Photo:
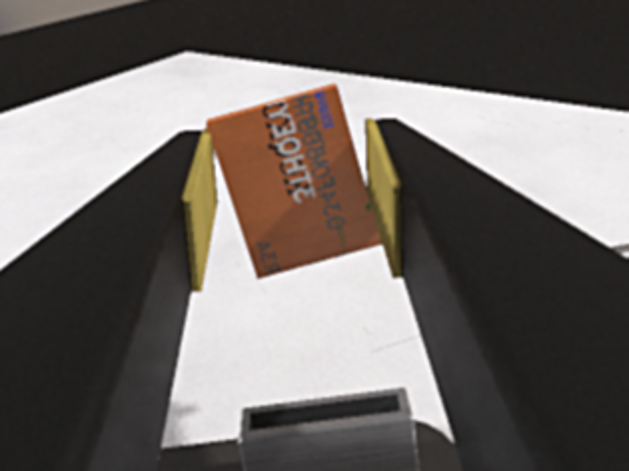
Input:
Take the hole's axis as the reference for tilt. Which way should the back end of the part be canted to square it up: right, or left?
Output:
It should be canted right.

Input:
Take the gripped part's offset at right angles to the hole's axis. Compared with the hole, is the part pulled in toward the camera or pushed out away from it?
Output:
Pushed out

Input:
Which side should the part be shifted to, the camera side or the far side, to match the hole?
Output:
The camera side, 15 mm.

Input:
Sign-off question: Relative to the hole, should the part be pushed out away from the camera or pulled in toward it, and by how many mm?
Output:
In toward the camera, 15 mm

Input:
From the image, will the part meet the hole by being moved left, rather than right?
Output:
Yes
